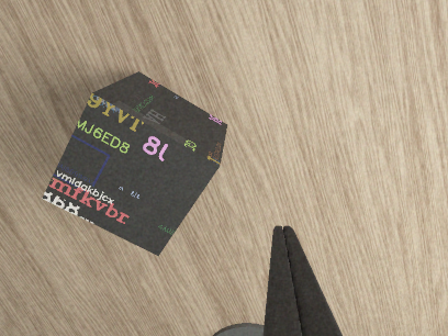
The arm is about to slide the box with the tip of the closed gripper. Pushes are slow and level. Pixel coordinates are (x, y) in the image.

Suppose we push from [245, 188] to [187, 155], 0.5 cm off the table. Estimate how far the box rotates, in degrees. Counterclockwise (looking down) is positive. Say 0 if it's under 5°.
0

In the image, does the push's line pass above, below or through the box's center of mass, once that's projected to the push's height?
Through it

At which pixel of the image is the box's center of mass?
[147, 156]

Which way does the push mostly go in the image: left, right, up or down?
left
